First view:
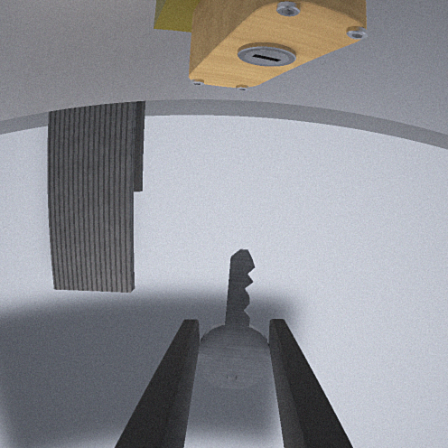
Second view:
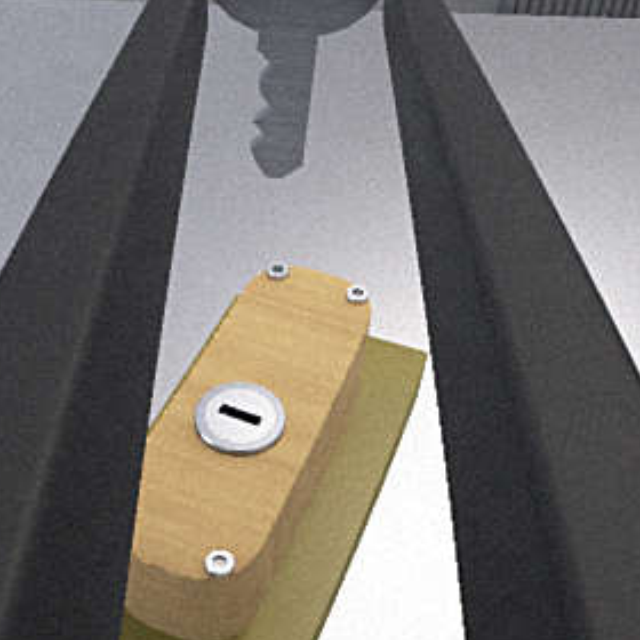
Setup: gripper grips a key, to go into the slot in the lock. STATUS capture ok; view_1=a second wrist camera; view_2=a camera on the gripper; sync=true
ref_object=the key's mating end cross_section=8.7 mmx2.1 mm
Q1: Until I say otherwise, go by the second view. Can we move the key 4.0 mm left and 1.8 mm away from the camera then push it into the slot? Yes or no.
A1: No. Turn the key 20.8 deg clockwise, as seen from its tail end. Then make that move, and push it straight in.
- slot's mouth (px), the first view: (266, 57)
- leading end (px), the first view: (244, 249)
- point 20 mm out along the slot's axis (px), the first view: (264, 112)
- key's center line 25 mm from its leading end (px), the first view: (237, 318)
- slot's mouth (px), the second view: (240, 415)
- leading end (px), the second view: (273, 173)
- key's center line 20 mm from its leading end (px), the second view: (284, 70)
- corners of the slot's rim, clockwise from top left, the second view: (222, 403), (263, 417), (258, 427), (216, 412)
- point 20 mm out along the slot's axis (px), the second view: (242, 355)
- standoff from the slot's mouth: 67.3 mm
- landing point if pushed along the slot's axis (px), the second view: (258, 422)
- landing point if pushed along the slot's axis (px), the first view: (254, 55)
